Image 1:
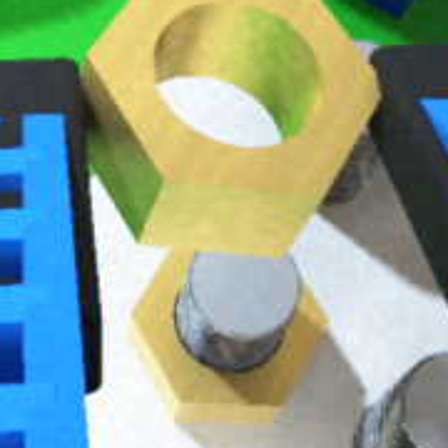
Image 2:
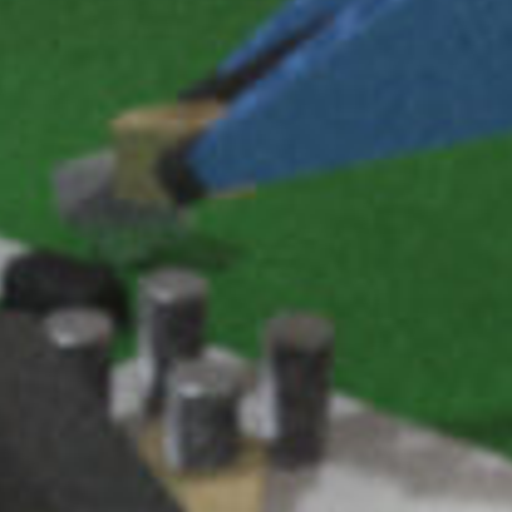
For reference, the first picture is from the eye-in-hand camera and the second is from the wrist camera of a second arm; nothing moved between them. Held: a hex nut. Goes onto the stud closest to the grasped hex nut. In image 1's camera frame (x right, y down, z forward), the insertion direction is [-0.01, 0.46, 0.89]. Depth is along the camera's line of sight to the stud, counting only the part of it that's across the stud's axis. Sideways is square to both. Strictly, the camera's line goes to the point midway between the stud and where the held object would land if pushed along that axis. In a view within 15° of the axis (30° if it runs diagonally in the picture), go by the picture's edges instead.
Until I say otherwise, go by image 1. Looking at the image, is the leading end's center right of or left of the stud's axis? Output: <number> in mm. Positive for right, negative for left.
-7.3
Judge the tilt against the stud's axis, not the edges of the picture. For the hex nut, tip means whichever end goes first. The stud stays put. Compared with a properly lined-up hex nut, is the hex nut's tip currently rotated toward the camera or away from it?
The tip is rotated 9° toward the camera.
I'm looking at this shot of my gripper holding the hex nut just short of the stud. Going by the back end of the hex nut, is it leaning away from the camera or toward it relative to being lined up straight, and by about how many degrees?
Away from the camera, 9°
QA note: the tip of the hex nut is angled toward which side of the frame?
Left
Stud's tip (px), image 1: (245, 282)
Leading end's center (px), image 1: (205, 142)
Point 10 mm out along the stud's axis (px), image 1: (259, 249)
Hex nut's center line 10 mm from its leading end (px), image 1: (237, 72)
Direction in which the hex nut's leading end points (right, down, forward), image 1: [-0.14, 0.55, 0.82]
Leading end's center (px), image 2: (192, 187)
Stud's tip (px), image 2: (204, 374)
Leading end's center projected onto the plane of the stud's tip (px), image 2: (188, 394)
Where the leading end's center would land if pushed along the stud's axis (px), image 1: (173, 268)
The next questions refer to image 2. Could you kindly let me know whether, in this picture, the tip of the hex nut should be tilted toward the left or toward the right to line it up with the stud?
The tip should be tilted toward the left.
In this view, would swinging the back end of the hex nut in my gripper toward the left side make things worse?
Yes
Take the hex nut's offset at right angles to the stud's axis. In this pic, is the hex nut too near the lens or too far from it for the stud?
Too near
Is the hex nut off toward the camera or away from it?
toward
